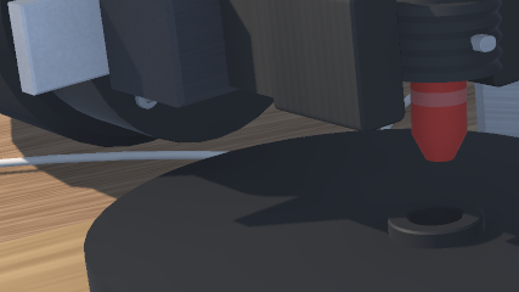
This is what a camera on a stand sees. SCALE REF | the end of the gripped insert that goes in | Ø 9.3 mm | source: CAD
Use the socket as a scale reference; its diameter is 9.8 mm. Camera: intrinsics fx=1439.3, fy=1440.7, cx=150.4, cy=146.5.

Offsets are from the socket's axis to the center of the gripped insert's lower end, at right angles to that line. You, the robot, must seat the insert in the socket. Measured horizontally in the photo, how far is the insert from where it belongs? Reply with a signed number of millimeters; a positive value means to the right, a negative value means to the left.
+1.5 mm
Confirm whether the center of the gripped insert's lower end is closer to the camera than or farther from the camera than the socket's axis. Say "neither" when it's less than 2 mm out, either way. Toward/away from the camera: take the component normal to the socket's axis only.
closer
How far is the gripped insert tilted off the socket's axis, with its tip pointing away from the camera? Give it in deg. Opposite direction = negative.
-3
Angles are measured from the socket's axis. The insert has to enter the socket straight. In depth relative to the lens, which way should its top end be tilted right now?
Toward the lens
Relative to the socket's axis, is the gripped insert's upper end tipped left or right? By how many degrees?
right, 3 degrees
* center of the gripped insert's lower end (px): (439, 157)
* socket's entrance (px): (435, 215)
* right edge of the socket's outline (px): (462, 213)
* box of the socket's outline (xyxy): [408, 205, 462, 224]
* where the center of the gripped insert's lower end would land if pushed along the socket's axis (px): (445, 237)
